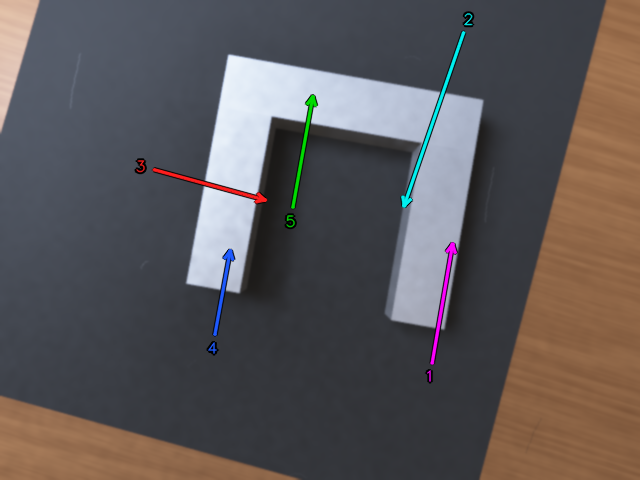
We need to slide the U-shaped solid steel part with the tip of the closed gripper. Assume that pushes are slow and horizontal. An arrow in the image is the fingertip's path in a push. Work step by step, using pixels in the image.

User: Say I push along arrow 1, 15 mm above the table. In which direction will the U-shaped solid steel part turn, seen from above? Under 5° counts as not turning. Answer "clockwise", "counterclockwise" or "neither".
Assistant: Center of mass: (338, 173)
Path: (432, 363) to (452, 244)
Looking along the push, its line passes 71 mm right of the center of mass.
Pushing on the right turns it counterclockwise.
Answer: counterclockwise
